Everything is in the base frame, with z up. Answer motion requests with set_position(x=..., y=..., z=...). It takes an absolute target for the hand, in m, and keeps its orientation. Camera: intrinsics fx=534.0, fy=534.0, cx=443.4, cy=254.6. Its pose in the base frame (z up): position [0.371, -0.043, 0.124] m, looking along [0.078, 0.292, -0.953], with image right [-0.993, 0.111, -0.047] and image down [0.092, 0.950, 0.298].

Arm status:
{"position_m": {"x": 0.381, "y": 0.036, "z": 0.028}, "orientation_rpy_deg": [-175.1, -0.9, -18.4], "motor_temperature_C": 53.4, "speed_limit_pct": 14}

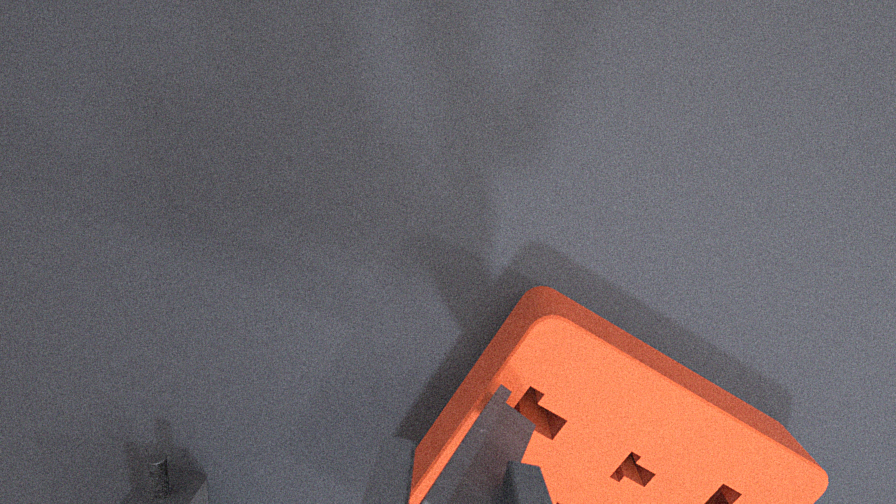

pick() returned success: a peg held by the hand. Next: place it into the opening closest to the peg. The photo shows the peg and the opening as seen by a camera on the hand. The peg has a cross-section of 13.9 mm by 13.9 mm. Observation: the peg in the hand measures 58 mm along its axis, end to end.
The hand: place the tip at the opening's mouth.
set_position(x=0.373, y=0.040, z=0.024)
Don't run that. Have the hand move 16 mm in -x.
set_position(x=0.365, y=0.036, z=0.028)
